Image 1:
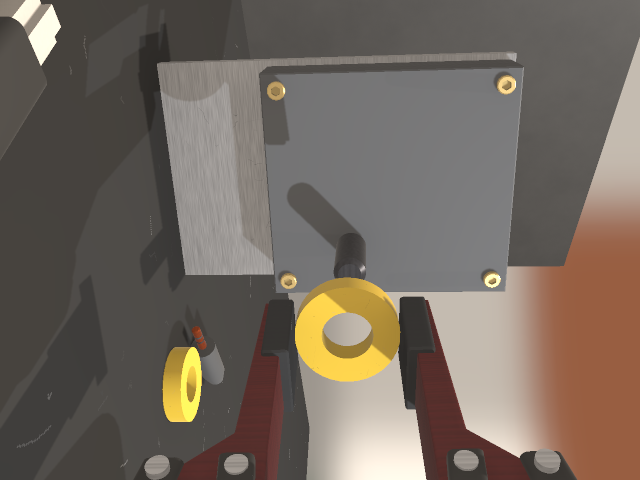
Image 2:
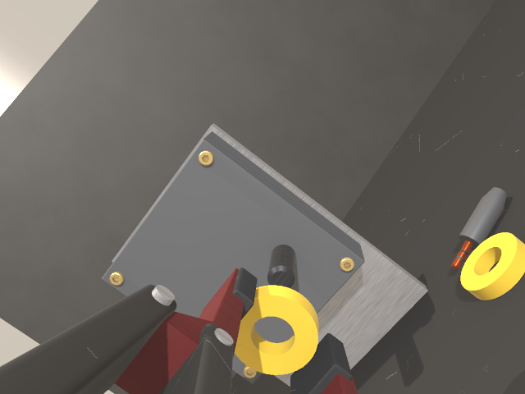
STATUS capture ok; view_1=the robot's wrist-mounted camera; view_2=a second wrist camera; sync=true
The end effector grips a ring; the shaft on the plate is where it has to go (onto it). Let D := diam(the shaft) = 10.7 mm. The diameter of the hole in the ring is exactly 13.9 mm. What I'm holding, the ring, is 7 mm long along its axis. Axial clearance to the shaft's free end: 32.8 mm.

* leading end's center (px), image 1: (347, 324)
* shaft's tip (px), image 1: (349, 274)
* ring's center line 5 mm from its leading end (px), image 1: (347, 332)
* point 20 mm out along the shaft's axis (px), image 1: (348, 303)
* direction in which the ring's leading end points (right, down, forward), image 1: [0.02, -0.34, 0.94]
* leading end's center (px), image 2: (275, 324)
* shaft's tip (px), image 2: (280, 280)
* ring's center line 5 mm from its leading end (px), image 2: (273, 332)
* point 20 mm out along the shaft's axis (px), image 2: (278, 304)
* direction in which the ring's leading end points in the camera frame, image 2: [0.13, -0.30, 0.95]
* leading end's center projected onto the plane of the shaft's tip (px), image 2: (280, 280)
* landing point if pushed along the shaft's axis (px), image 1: (349, 273)
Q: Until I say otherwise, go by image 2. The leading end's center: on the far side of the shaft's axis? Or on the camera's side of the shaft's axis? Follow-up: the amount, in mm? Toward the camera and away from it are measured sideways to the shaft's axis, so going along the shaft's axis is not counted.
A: 0 mm
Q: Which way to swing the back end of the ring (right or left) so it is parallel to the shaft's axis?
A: right
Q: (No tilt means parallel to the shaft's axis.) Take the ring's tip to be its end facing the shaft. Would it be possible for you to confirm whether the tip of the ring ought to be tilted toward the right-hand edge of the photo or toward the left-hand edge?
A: It ought to be tilted toward the left-hand edge.
